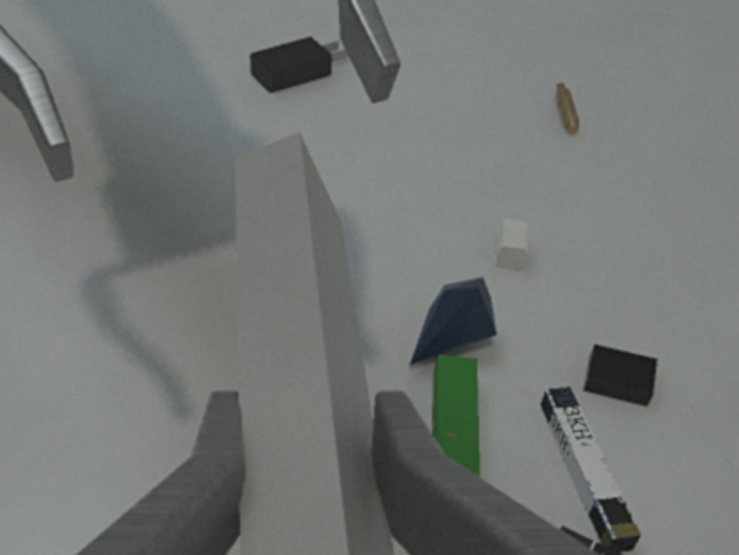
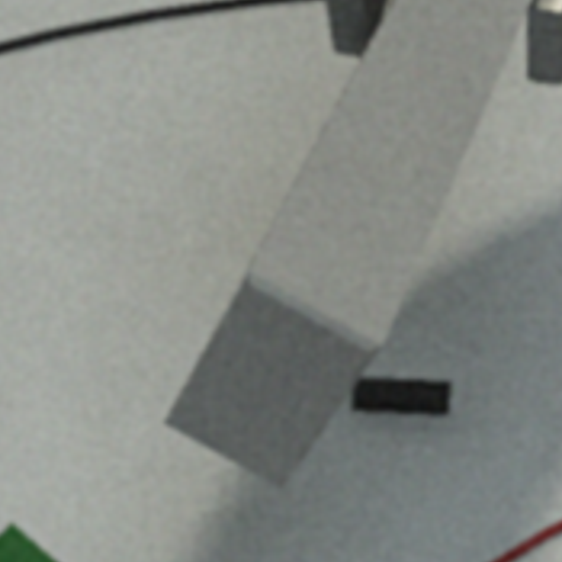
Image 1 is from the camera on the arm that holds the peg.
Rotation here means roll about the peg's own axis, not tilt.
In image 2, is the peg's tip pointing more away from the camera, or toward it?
Toward

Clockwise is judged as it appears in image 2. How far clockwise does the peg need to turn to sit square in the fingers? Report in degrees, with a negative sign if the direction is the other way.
-25.0

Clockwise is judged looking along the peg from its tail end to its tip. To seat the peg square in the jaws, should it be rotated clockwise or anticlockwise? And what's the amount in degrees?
25.0 deg clockwise

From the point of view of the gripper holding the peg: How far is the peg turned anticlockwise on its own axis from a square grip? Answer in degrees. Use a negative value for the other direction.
+25.0

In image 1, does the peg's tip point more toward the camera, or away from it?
Away
